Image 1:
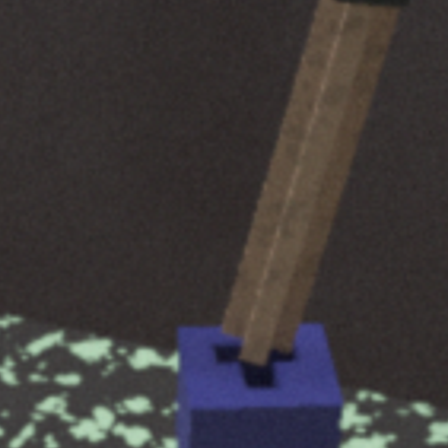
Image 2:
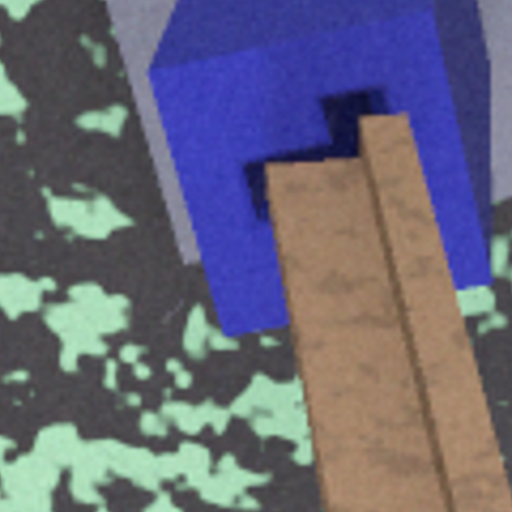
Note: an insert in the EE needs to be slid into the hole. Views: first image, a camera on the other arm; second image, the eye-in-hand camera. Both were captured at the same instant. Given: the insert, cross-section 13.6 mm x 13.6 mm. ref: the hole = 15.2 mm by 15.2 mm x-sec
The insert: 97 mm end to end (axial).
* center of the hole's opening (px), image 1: [258, 364]
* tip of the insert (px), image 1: [254, 347]
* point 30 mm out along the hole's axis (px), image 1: [264, 223]
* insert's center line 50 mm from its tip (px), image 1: [331, 100]
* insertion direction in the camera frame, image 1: [0.01, 0.78, 0.62]
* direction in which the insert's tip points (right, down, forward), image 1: [-0.24, 0.83, 0.50]
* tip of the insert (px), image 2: [337, 180]
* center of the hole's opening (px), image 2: [324, 180]
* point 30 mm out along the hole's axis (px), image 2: [304, 296]
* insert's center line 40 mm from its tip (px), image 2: [394, 436]
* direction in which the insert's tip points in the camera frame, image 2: [-0.16, -0.69, 0.70]
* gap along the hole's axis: 2.8 mm
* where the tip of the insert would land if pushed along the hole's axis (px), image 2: [338, 171]
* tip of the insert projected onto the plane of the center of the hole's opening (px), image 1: [254, 360]
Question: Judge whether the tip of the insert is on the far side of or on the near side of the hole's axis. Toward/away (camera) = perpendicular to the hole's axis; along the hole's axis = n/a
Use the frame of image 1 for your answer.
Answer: far side
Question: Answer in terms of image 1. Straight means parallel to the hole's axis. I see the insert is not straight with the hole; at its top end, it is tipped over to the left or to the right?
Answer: It is tipped to the right.
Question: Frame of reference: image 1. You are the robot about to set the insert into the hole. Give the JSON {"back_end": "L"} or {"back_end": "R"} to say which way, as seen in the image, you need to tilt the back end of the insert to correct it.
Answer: {"back_end": "L"}
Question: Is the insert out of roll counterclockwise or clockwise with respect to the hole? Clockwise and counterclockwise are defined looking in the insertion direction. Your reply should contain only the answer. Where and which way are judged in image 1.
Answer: clockwise
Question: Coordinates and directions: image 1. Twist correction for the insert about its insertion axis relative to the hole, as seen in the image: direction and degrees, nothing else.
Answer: counterclockwise 12.1°
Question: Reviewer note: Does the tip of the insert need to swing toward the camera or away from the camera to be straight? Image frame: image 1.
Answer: The tip needs to swing 8.8° away from the camera.
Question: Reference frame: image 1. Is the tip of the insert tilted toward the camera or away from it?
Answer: toward
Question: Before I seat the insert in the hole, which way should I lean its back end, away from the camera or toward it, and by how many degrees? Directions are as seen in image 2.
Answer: Toward the camera, by 11.1 degrees.
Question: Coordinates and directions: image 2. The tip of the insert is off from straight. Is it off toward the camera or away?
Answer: toward
